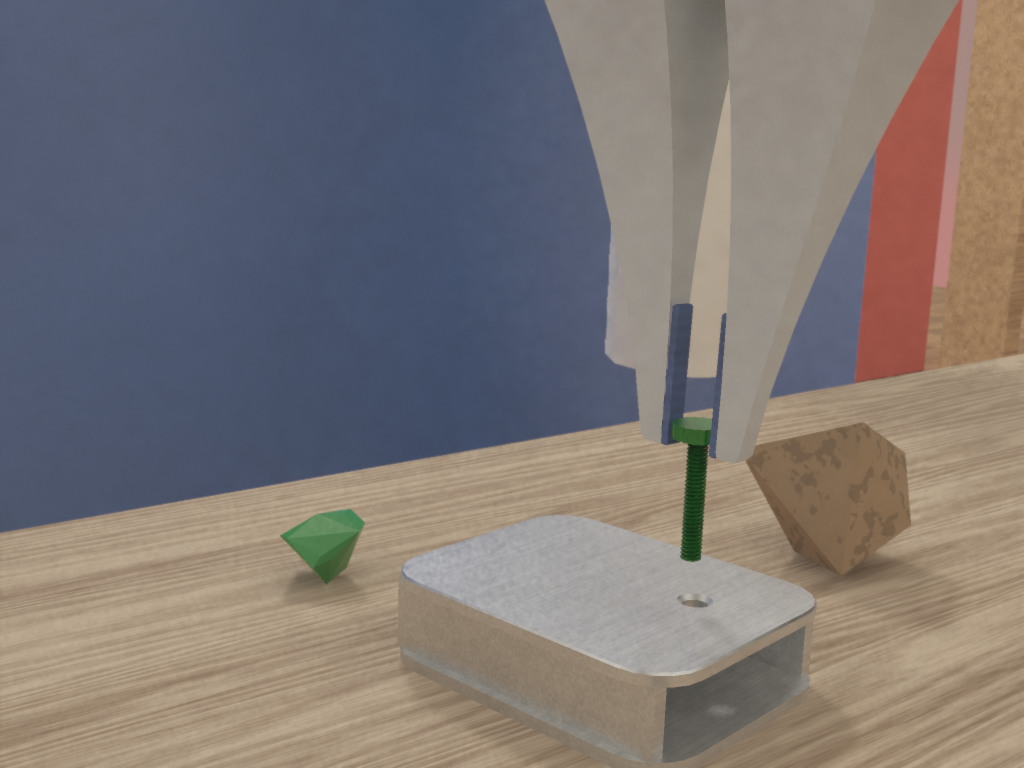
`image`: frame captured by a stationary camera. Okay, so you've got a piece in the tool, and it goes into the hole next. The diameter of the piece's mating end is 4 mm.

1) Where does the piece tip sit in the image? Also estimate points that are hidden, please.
(690, 558)
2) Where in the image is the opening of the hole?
(695, 600)
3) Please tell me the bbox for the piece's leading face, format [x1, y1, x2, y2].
[680, 554, 701, 562]
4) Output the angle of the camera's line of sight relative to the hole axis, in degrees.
68
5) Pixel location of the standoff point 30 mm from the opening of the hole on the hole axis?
(705, 446)
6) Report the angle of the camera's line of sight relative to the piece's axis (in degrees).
70
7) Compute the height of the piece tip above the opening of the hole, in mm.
9
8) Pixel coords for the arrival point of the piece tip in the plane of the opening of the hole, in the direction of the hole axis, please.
(687, 603)
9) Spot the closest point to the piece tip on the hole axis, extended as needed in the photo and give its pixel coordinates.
(698, 555)
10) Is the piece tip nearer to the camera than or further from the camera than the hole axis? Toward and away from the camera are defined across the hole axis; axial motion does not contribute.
nearer
